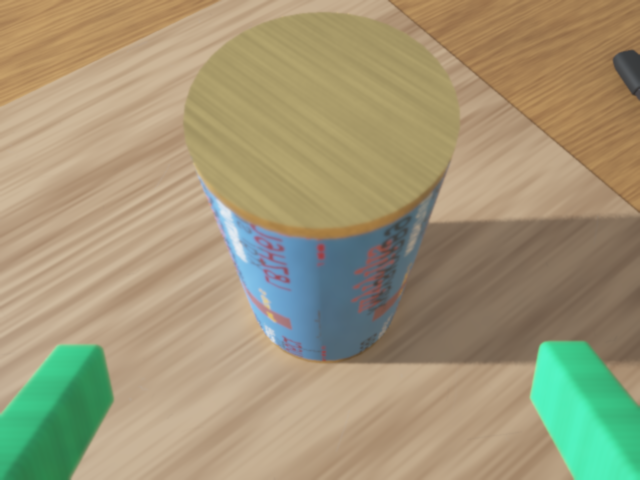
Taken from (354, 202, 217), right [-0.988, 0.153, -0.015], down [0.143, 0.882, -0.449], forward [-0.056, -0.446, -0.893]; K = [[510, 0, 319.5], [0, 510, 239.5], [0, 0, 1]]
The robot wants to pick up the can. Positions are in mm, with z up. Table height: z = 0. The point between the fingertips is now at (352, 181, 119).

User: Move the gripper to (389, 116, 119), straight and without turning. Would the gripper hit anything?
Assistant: Yes
